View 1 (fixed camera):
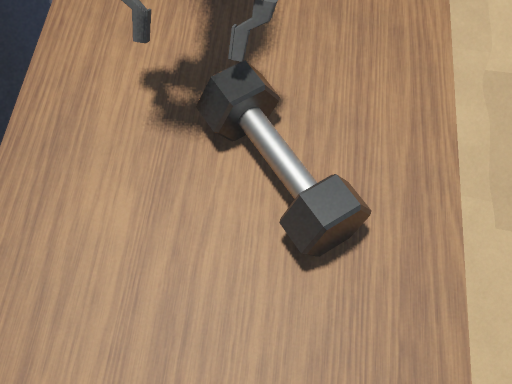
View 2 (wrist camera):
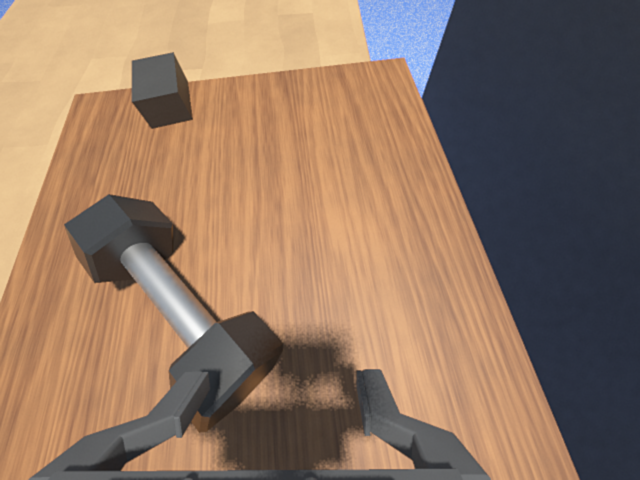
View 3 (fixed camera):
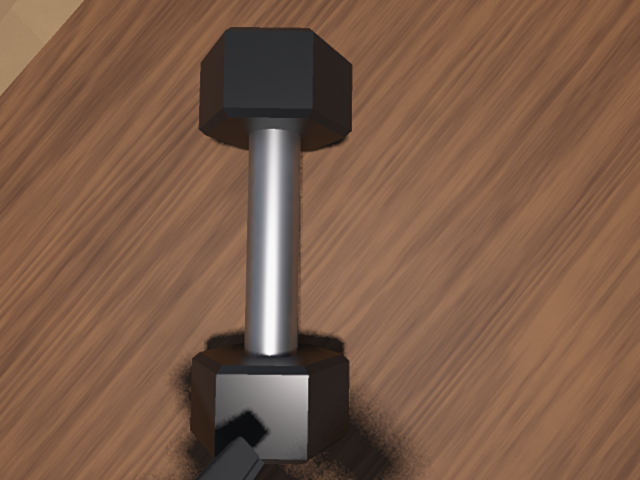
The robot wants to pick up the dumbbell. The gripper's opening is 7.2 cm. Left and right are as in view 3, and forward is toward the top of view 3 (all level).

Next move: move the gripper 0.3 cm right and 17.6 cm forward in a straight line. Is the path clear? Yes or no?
Yes
